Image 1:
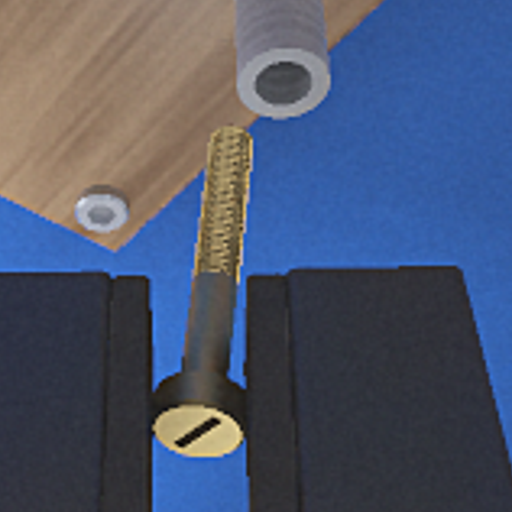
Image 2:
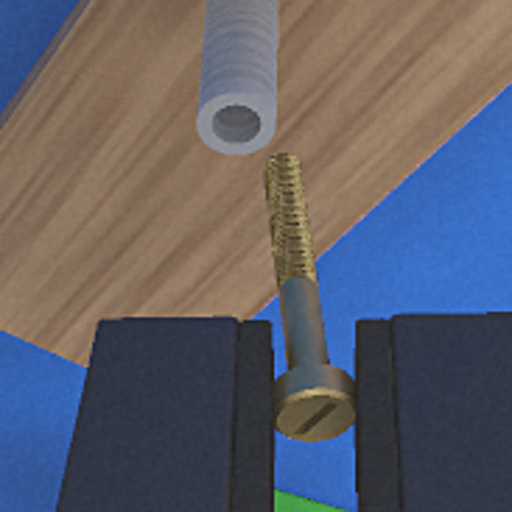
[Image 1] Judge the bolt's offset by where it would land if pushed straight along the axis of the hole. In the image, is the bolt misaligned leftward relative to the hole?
Yes
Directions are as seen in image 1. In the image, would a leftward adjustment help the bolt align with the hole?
No
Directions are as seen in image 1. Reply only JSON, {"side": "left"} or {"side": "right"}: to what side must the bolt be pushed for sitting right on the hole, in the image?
{"side": "right"}
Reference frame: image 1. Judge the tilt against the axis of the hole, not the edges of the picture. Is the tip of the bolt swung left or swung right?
It's swung right.
